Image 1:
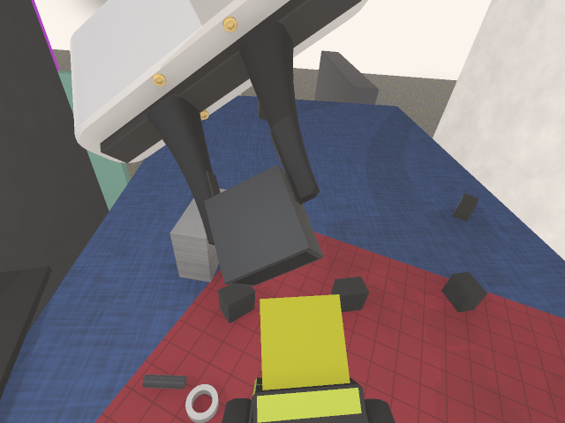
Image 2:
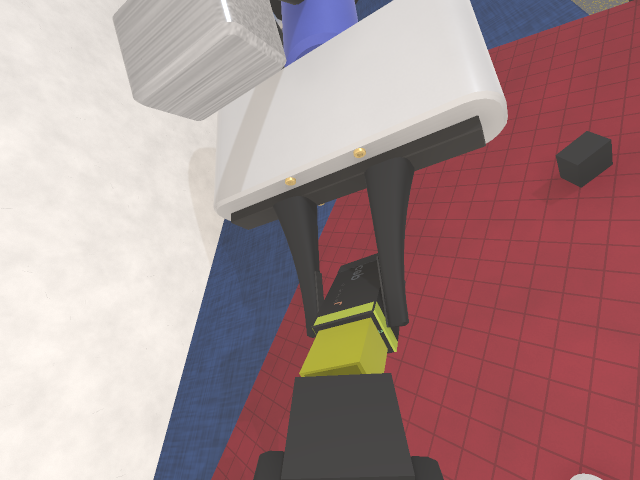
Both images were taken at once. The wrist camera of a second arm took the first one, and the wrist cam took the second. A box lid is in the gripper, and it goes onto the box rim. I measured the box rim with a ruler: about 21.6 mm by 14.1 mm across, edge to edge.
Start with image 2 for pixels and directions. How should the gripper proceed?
Swing the box lid's back end 14 degrees left and 6 degrees to the far side, pivoting on its leading end. Roll it 23 degrees counterclockwise, as seen from its back end. Move the box lid 0.0029 m left and 0.0049 m to the far side. Then slide it straight on.

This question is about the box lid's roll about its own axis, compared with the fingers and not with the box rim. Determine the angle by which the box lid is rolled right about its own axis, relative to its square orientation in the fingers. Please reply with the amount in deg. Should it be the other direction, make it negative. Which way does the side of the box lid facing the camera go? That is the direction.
-6

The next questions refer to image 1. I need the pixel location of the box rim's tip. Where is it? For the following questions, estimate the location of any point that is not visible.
(297, 298)

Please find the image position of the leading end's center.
(277, 270)

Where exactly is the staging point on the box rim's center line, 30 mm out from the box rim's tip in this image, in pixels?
(290, 203)

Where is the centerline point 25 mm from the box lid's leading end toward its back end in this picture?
(254, 197)

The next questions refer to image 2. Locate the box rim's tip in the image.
(338, 385)

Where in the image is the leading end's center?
(344, 399)

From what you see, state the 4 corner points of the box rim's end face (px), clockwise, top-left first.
(299, 373), (359, 361), (380, 397), (319, 406)

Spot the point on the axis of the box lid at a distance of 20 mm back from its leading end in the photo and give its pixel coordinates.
(348, 473)

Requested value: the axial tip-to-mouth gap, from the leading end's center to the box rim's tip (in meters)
0.0081 m

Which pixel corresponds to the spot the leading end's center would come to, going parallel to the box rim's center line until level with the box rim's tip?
(350, 377)

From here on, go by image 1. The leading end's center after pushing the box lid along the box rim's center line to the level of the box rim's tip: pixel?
(279, 298)

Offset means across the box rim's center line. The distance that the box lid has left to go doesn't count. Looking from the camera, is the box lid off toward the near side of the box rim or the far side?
Near side

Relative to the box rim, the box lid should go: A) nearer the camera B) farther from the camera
B

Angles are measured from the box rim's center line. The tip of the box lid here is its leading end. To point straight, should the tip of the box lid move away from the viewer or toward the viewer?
away
